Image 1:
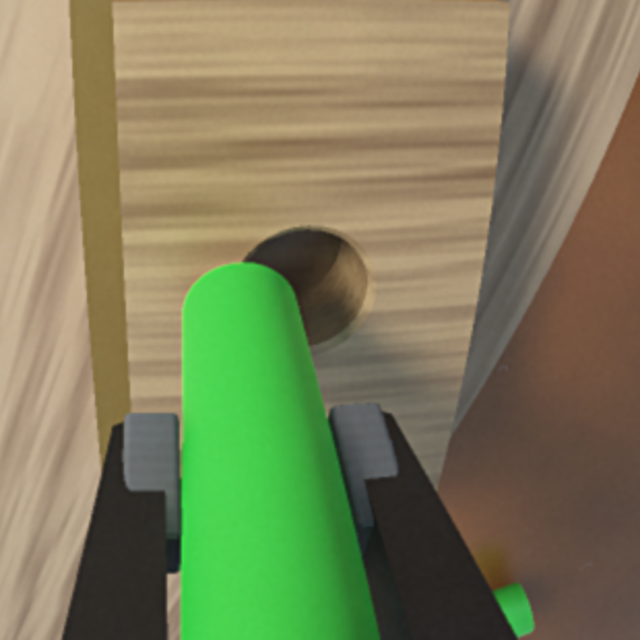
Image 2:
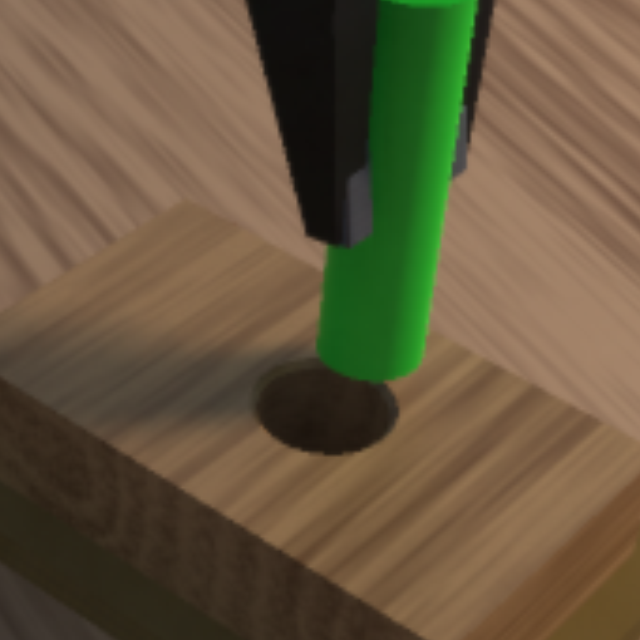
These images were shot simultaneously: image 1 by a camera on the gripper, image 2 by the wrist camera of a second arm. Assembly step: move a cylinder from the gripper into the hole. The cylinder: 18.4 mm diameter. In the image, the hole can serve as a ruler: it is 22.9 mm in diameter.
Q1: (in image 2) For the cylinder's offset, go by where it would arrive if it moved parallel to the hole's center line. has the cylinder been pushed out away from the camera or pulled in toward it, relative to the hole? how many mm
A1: pushed out away from the camera, 9.5 mm

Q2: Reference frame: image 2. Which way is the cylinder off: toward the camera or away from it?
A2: Away from the camera, 9.5 mm.

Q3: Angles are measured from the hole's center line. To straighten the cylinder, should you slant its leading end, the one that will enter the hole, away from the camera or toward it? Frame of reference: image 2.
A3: away

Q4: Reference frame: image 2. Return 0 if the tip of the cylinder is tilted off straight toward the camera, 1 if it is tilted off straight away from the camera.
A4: 0

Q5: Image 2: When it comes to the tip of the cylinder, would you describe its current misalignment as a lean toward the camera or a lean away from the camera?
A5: Toward

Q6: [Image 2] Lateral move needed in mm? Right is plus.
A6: -6.4 mm
